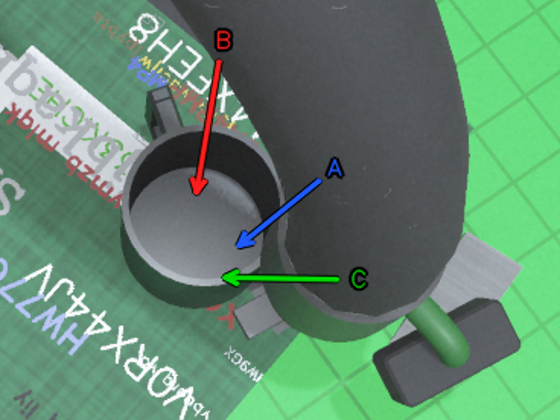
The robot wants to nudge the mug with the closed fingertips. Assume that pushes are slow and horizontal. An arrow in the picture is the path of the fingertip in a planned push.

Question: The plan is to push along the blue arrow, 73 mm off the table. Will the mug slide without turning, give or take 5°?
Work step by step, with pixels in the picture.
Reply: The push goes from (318, 180) to (239, 245).
In the picture, it goes mostly left.
The center of mass is at (194, 212). Projected to the push's height, it's at (199, 198).
The push's line passes below the center of mass.
Pushing left, below the center of mass, turns it clockwise.
Answer: No.
